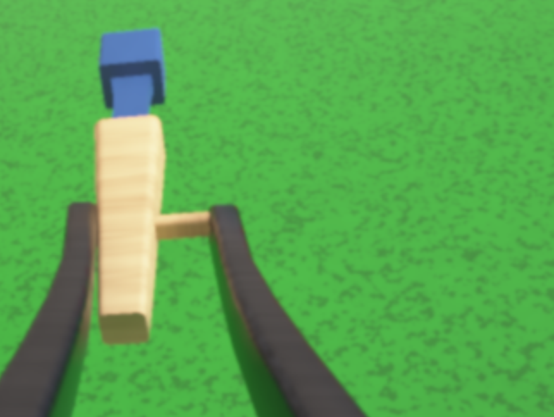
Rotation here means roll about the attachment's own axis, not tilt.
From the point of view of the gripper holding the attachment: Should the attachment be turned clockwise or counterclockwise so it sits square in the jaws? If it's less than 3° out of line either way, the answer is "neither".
Clockwise
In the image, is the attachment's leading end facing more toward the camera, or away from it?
Away
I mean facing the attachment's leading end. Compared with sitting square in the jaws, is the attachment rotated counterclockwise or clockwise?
Clockwise
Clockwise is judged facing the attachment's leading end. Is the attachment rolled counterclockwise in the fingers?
No
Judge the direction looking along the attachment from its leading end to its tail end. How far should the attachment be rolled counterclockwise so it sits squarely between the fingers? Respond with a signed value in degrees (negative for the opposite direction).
8
